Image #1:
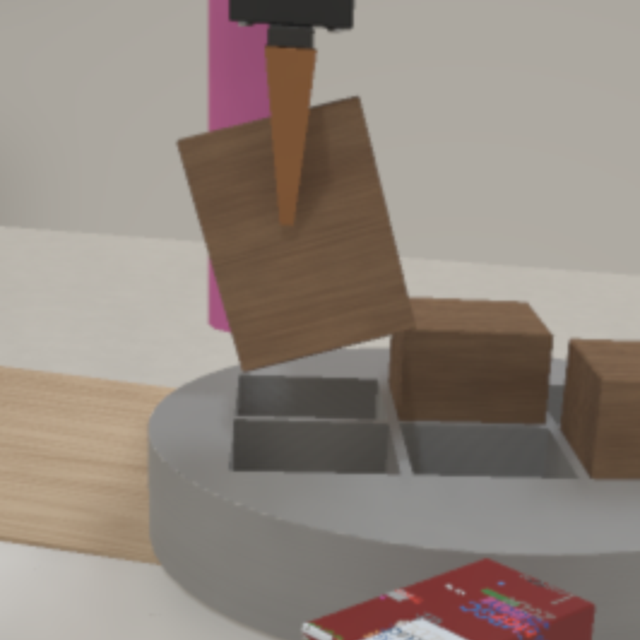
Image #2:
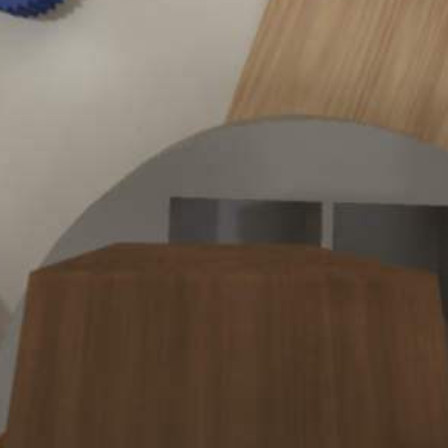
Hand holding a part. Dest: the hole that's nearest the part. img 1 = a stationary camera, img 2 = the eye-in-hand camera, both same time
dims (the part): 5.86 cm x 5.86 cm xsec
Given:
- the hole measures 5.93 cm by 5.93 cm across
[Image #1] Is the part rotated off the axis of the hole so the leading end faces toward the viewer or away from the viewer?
Toward
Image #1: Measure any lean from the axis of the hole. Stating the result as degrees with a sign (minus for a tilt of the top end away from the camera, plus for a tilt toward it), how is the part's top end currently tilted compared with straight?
-5°
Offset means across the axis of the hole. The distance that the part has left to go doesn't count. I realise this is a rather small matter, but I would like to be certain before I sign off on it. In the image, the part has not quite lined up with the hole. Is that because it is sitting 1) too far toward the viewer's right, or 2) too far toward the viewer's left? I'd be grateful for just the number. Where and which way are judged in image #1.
1
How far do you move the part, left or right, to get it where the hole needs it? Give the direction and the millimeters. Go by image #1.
3.9 mm left
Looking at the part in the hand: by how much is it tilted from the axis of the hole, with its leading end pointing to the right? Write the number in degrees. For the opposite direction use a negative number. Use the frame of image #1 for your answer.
17
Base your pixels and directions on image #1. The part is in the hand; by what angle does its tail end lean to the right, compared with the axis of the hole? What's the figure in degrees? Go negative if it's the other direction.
-17
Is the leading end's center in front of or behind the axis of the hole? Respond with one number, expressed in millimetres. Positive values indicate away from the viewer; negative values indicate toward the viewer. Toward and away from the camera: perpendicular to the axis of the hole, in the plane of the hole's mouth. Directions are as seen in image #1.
-9.9
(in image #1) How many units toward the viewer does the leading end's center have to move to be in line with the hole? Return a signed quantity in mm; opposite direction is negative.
-9.9
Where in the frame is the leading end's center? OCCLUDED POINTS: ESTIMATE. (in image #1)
[328, 338]
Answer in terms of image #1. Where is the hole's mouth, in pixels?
[313, 445]
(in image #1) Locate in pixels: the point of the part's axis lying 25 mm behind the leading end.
[309, 267]
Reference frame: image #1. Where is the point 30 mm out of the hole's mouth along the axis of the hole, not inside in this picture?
[316, 365]
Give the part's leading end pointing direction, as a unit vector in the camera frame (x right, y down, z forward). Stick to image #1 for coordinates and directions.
[0.23, 0.93, 0.29]
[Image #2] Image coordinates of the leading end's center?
[210, 353]
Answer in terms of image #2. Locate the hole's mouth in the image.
[243, 276]
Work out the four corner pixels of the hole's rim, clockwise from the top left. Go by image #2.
[169, 196], [322, 201], [319, 357], [164, 352]
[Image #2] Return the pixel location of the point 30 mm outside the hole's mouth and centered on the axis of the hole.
[245, 318]
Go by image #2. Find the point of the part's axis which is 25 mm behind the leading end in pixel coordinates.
[215, 385]
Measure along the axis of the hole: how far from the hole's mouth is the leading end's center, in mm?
42.6 mm
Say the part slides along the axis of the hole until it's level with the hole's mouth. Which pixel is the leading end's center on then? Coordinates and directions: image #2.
[217, 285]
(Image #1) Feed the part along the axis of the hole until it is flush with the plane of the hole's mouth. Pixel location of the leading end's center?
[324, 454]
